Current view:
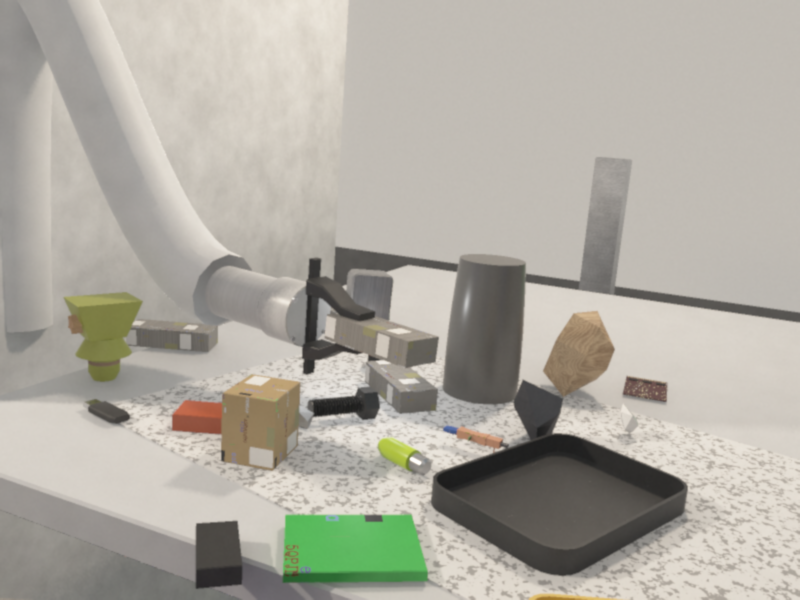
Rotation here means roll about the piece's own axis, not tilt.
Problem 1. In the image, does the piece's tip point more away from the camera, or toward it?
toward
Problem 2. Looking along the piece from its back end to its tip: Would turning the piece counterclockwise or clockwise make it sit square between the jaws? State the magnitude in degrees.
clockwise, 3.2°
